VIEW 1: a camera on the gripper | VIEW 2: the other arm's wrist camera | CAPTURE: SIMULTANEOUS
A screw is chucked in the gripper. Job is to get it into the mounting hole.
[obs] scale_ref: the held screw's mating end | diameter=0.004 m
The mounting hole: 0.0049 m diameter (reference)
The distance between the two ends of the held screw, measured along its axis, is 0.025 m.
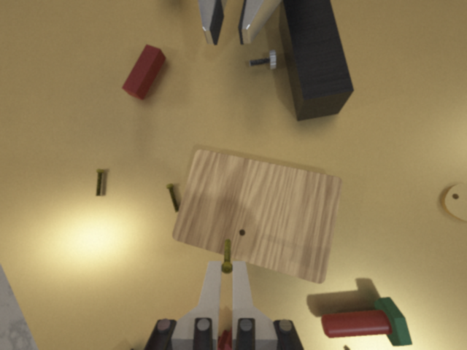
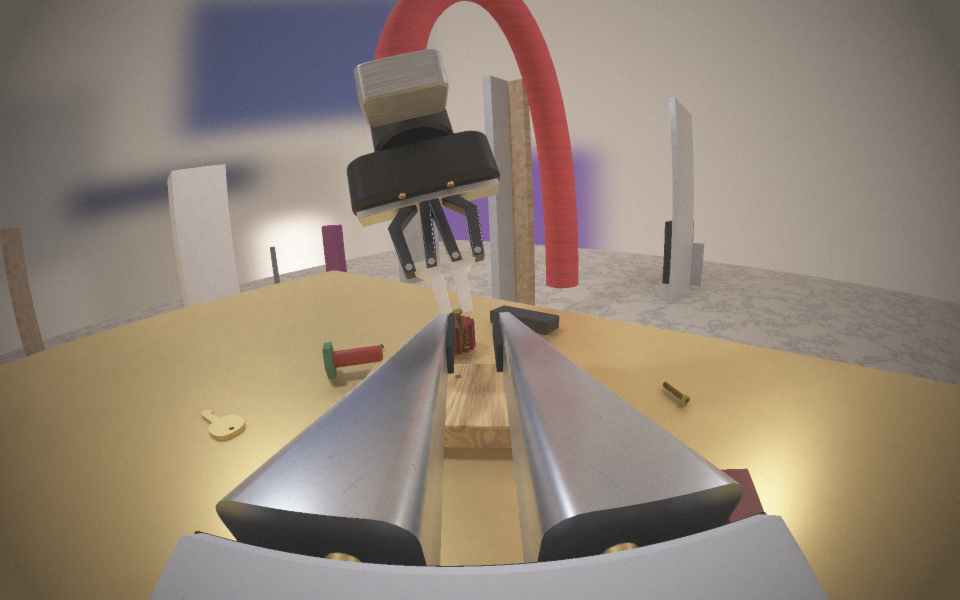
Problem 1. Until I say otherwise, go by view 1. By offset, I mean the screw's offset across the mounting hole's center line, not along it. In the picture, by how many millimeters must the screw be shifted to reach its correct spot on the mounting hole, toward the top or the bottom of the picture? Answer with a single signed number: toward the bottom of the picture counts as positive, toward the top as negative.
-4.3 mm

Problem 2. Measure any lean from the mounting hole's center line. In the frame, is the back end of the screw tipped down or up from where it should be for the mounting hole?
down

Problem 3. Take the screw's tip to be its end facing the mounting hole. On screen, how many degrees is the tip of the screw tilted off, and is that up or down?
30.8°, up

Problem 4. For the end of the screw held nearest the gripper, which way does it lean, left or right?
right

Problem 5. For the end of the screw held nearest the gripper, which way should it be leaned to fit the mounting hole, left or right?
left
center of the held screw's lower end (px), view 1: x=227, y=241
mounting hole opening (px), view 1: x=242, y=232
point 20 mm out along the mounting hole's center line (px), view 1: x=238, y=234
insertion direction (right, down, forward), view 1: [0.16, 0.18, 0.97]
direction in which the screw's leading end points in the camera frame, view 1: [0.00, -0.35, 0.94]
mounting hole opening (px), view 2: x=457, y=376
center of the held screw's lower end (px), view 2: x=466, y=347
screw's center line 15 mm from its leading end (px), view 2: x=460, y=324
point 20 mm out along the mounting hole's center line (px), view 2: x=455, y=347
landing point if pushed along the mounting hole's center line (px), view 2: x=468, y=372
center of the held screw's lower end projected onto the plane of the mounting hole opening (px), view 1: x=232, y=238

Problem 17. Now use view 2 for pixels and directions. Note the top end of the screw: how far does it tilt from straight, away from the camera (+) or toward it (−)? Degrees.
30.4°

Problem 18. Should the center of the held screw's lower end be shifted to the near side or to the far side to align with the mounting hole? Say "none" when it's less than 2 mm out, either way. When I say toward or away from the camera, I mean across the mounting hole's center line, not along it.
near side

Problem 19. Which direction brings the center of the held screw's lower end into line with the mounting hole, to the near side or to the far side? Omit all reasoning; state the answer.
near side
